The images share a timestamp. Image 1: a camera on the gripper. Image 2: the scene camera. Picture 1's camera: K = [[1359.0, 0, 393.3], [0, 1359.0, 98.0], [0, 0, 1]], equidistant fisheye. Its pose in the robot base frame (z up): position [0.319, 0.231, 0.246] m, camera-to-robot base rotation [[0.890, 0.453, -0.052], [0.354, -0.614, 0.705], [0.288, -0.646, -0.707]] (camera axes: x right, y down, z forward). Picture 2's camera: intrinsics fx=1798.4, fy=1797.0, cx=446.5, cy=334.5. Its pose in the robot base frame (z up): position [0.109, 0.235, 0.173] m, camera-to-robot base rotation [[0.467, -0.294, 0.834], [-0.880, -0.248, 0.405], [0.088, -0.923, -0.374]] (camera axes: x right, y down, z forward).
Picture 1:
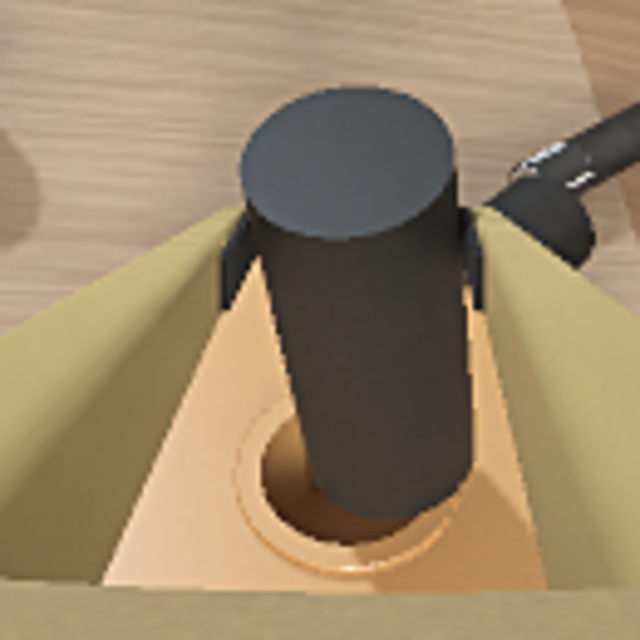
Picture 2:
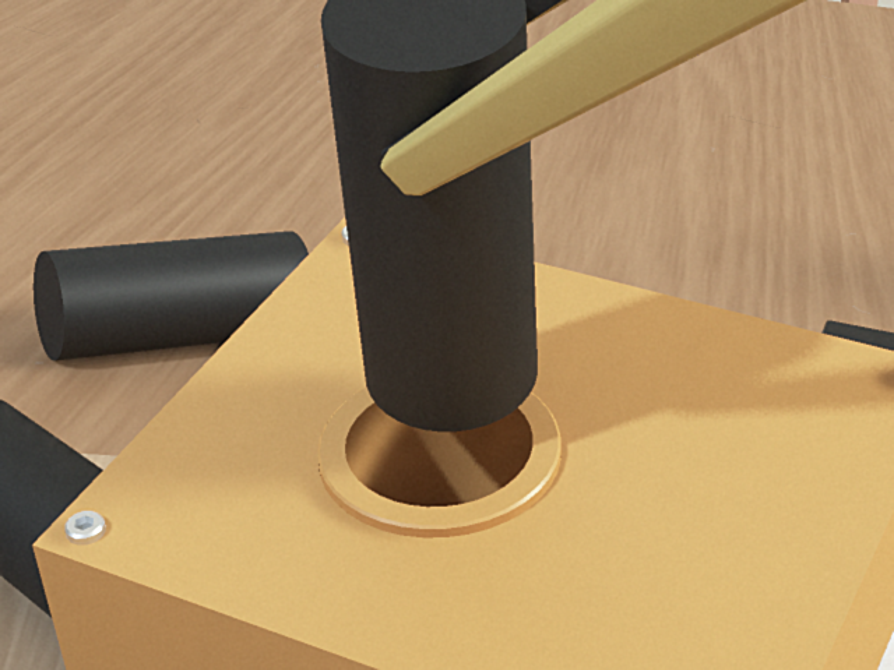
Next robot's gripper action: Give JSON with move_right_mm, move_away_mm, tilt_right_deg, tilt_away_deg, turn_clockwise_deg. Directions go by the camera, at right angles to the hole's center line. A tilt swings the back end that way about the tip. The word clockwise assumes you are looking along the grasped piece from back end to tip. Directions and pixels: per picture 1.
{"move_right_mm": -6.8, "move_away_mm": 1.6, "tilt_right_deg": 5, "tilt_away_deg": 0, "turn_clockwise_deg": 0}
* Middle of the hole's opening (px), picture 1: (348, 469)
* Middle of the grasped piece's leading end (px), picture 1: (391, 447)
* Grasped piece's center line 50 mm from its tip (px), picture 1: (357, 228)
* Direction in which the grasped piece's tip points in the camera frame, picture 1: [0.08, 0.74, 0.66]
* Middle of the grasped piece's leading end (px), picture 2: (451, 369)
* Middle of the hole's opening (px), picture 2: (438, 442)
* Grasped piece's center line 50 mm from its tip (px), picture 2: (429, 94)
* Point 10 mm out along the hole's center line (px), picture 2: (435, 390)
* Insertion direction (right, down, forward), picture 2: [0.05, 0.79, 0.61]
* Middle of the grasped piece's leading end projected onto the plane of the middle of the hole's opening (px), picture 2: (454, 413)
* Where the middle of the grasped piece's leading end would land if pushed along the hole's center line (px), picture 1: (391, 477)
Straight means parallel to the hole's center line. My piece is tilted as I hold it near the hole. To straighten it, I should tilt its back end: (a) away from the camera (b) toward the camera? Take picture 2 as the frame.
a
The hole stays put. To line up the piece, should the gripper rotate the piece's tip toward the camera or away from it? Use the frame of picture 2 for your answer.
Rotate the tip 5.0° toward the camera.
